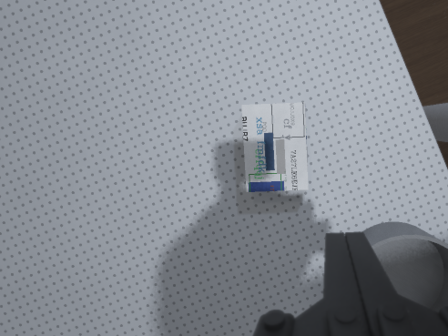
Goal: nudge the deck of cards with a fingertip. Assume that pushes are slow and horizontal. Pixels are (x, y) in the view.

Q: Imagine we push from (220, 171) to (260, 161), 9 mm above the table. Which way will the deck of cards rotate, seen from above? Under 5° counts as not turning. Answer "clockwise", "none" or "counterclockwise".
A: counterclockwise

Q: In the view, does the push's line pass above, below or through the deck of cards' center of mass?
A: Below it

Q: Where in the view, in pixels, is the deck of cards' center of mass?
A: (276, 146)
